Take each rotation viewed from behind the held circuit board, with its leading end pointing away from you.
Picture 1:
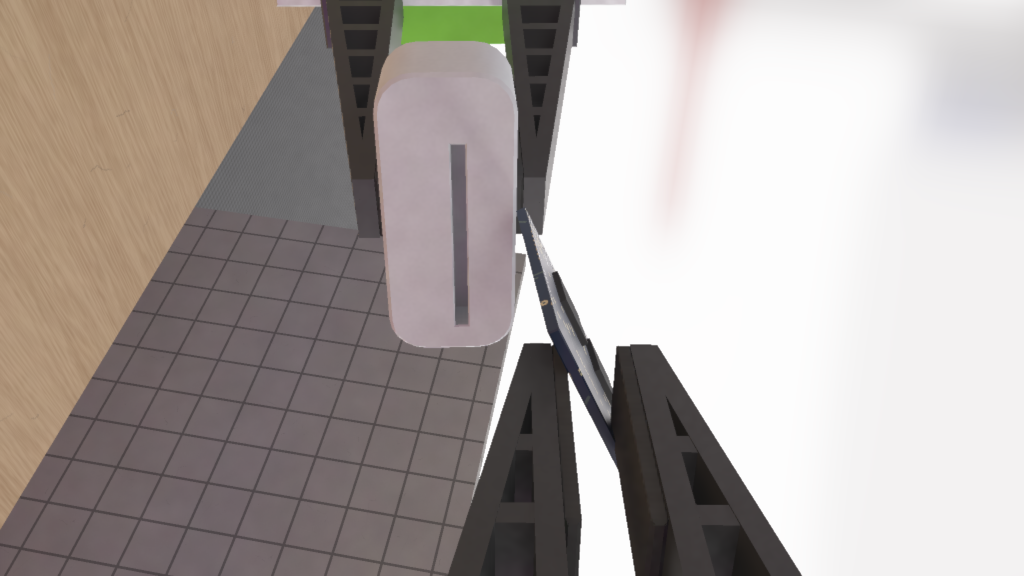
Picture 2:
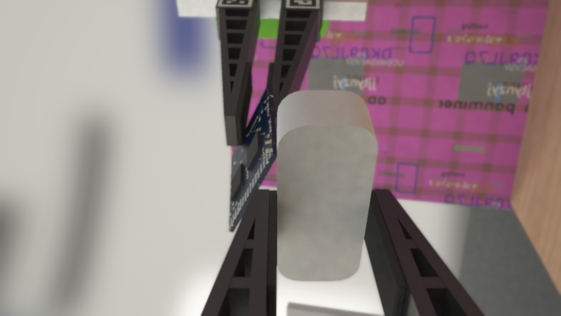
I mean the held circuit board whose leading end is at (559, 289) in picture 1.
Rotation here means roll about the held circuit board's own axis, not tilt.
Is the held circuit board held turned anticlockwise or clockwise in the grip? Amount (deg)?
Anticlockwise, 24°
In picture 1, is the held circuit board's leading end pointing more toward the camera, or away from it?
Away
